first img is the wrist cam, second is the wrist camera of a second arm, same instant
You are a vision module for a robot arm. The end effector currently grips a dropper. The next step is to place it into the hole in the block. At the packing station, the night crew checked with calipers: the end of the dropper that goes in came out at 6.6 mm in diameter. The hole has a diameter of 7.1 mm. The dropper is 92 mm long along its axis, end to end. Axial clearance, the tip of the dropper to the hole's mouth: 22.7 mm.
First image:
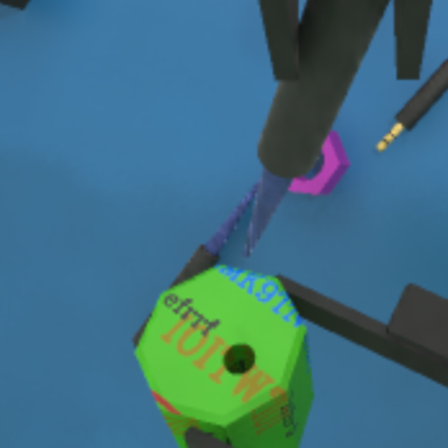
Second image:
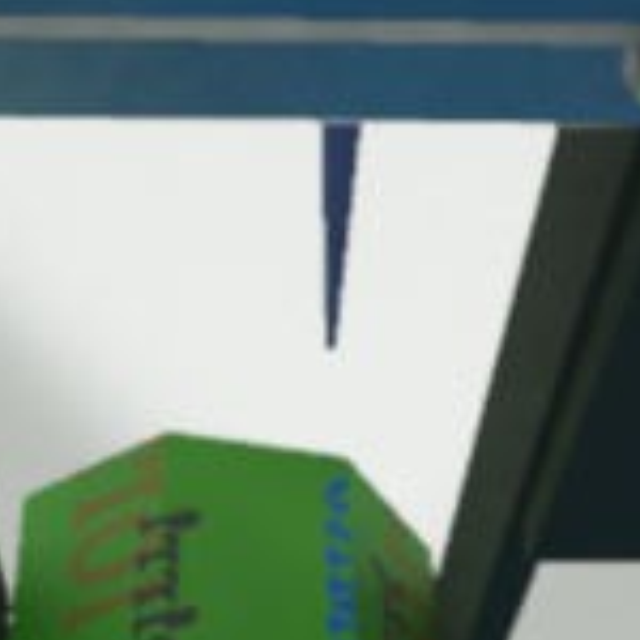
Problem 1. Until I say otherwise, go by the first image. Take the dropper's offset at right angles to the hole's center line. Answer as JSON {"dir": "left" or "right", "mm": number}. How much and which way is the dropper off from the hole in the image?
{"dir": "right", "mm": 6.4}

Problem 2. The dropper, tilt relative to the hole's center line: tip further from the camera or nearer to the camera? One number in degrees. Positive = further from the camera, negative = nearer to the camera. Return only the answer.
9

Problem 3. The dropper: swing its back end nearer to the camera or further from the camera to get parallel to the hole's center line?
further

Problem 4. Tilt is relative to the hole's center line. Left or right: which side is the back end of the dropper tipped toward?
Right

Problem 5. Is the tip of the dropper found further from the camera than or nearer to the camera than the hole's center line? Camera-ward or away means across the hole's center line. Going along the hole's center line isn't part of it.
further

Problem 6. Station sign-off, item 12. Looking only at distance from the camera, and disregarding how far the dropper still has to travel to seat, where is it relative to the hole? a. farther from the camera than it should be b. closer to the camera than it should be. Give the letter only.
a
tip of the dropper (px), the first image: [246, 255]
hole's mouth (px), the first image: [239, 358]
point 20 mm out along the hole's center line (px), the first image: [228, 319]
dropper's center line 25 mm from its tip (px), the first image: [267, 200]
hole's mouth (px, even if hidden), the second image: [188, 515]
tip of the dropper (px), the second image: [330, 348]
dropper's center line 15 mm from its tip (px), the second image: [337, 209]
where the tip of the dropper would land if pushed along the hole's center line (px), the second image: [336, 539]
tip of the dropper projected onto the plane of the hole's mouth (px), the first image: [256, 303]

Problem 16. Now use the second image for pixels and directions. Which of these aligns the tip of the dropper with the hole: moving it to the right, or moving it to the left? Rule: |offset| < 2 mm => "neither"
left

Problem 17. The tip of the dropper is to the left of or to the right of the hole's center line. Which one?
right

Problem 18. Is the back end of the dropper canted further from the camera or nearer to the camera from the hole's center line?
nearer
